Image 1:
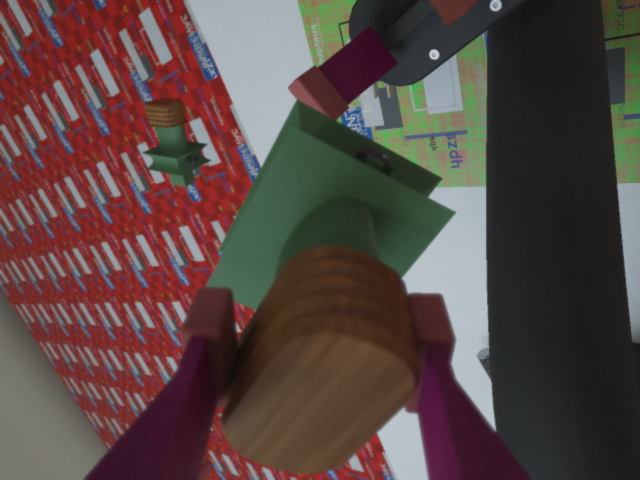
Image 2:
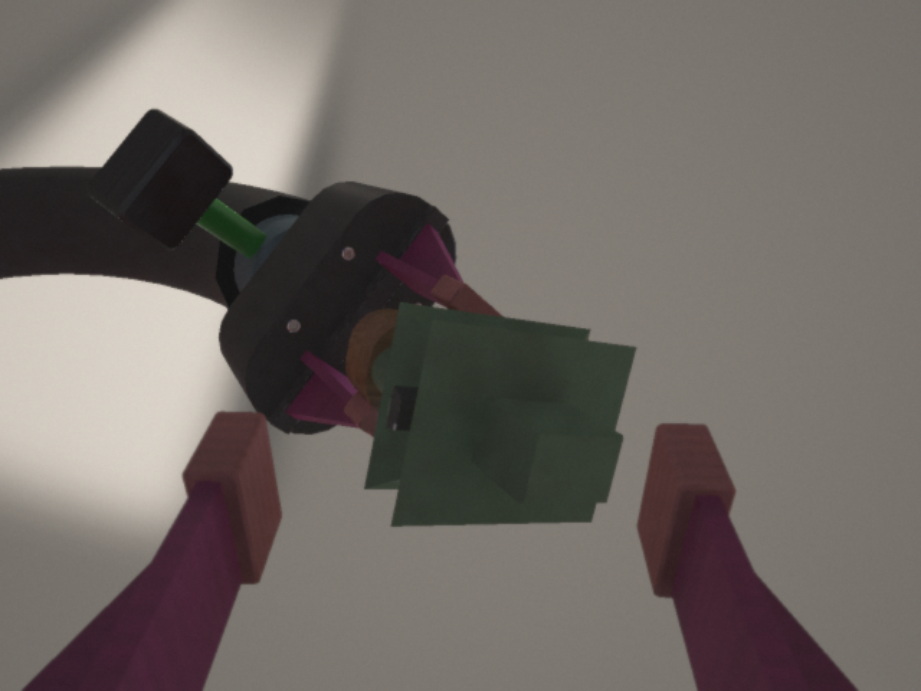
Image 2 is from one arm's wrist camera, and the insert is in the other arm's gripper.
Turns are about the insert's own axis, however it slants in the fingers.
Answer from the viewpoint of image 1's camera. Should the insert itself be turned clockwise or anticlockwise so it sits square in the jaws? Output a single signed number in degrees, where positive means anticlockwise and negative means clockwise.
28
